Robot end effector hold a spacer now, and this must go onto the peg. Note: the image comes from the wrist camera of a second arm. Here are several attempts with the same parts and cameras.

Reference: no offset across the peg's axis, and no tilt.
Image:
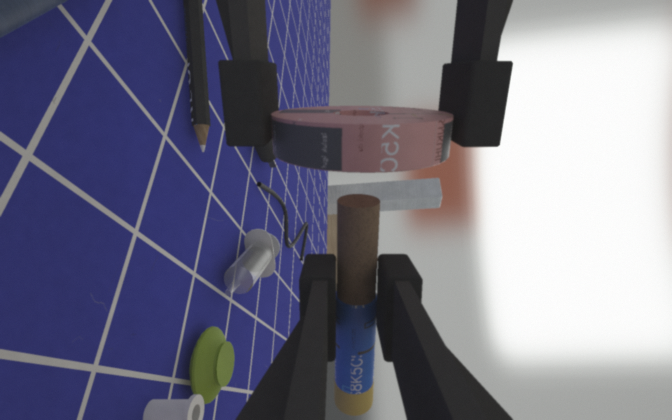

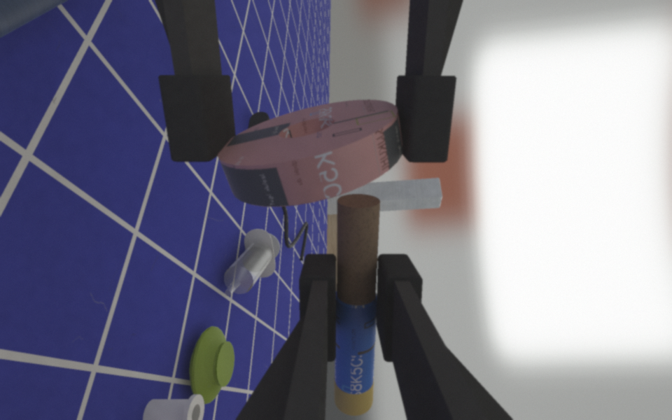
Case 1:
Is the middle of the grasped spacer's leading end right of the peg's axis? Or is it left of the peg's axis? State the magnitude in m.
left, 0.0127 m
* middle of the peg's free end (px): (358, 200)
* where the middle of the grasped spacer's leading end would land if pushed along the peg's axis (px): (317, 202)

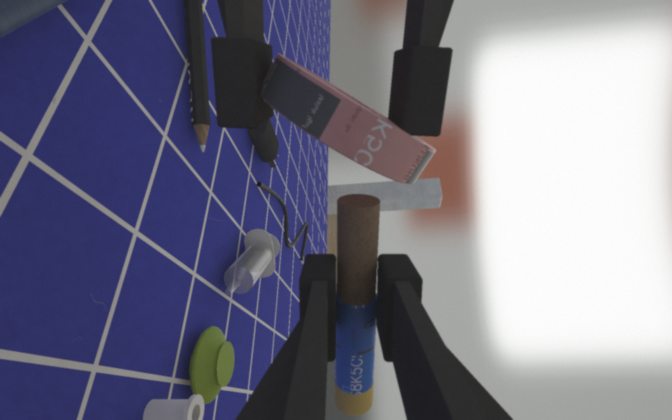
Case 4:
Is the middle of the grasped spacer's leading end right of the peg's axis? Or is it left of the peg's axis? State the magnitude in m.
left, 0.0060 m
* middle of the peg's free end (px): (358, 200)
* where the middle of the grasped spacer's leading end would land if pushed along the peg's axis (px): (339, 201)

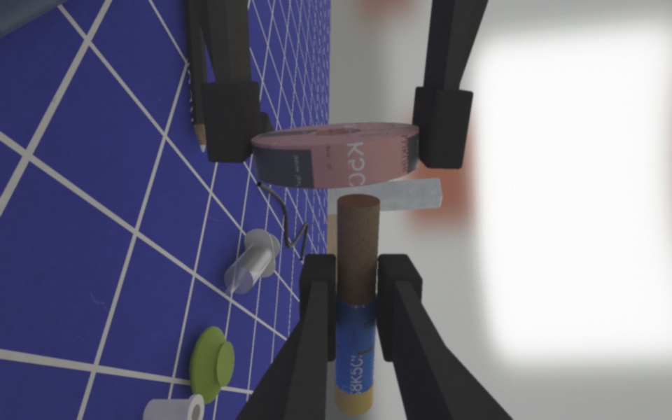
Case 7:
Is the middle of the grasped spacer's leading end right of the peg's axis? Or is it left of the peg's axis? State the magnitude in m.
left, 0.0069 m
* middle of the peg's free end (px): (358, 200)
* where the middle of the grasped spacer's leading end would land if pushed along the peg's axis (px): (336, 194)

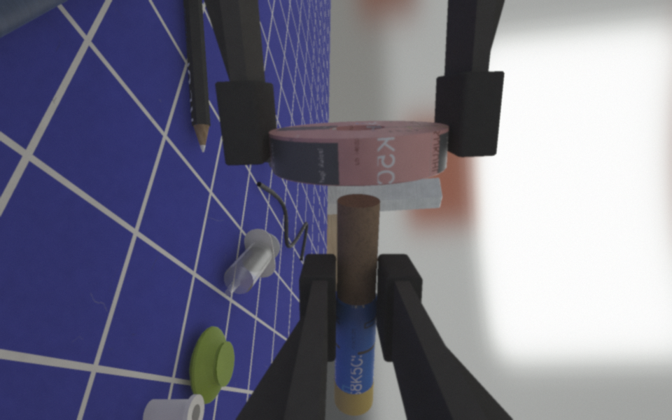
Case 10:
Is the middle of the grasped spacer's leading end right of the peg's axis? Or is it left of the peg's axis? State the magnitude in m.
left, 0.0005 m
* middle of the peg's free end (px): (358, 200)
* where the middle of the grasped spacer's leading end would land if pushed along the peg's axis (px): (357, 201)

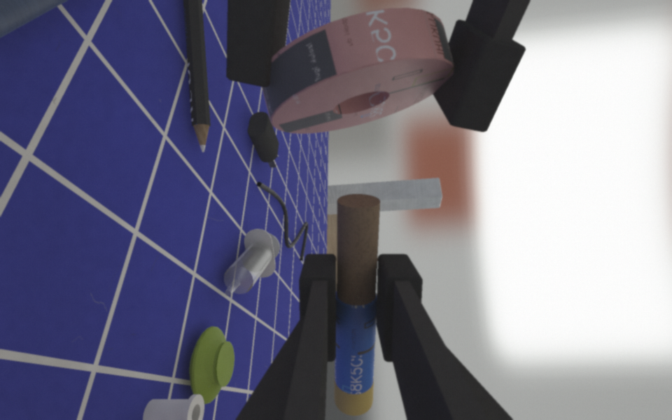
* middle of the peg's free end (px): (358, 200)
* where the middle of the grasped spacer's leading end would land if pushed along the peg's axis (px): (358, 203)

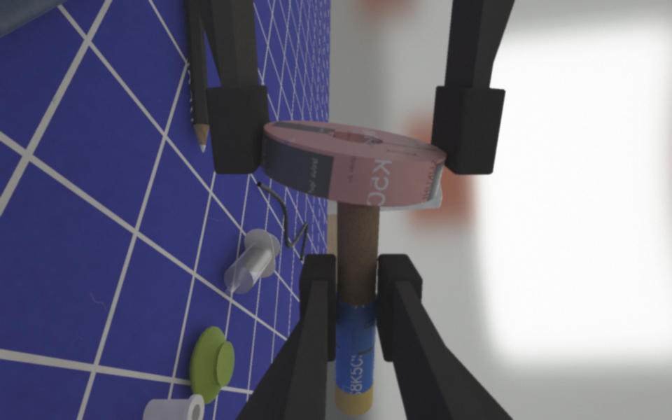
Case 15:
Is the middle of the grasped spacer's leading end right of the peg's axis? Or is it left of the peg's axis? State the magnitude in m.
left, 0.0030 m
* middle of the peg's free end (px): (358, 200)
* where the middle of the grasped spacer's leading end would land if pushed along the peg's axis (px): (348, 204)

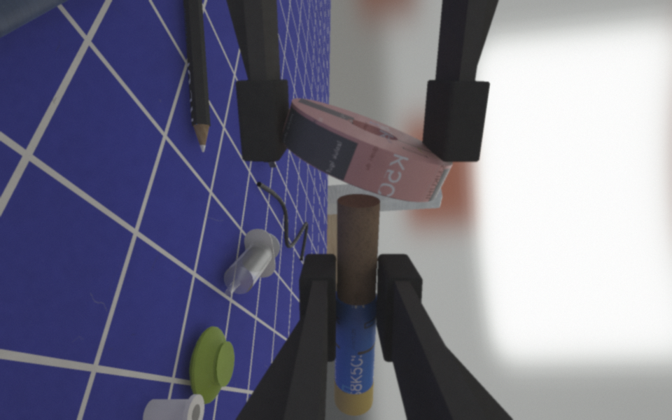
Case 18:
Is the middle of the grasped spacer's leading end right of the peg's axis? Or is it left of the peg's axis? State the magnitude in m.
left, 0.0001 m
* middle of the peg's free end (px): (358, 200)
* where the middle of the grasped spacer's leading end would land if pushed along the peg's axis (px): (358, 196)
